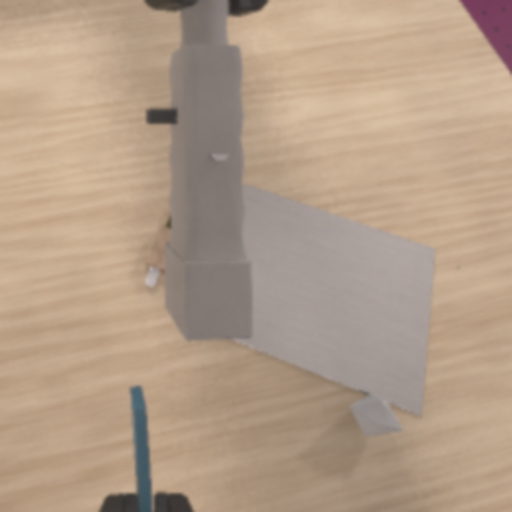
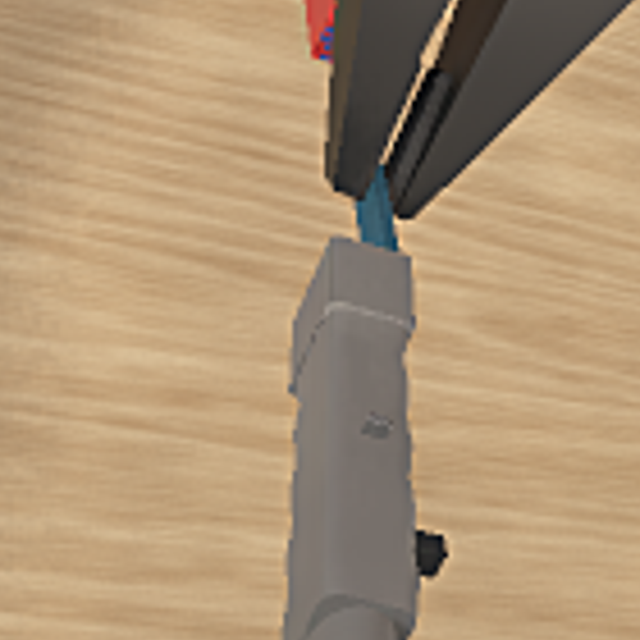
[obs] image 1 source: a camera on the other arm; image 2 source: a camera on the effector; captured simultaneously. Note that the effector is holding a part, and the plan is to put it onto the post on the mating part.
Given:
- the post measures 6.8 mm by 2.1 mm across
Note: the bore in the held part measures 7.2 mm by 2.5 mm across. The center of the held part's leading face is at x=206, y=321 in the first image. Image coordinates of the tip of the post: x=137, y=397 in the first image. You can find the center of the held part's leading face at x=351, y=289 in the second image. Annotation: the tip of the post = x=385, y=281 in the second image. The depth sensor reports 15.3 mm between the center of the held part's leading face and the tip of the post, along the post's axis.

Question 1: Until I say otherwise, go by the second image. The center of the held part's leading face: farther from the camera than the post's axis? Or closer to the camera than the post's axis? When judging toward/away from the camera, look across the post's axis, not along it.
Closer
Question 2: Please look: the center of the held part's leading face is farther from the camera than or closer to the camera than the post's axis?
Closer
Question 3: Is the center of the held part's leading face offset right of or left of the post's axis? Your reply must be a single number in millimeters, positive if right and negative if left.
-4.3
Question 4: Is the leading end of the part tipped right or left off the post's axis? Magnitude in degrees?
Right, 6°
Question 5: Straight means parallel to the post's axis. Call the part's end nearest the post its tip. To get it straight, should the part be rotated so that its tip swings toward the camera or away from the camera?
Away from the camera
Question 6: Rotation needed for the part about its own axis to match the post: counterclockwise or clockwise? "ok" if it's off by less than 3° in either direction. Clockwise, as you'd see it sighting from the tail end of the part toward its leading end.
ok
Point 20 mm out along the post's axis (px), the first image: x=130, y=276
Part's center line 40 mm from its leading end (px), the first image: x=204, y=58
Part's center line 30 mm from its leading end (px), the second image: x=350, y=524
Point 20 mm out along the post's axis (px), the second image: x=406, y=400
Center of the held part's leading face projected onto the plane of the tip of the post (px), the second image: x=340, y=206
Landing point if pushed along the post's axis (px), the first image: x=212, y=423
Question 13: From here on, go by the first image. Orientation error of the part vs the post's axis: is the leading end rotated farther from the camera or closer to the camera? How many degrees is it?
Closer, 5°
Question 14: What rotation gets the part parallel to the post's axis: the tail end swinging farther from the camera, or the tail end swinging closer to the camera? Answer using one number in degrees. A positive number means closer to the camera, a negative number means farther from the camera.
5
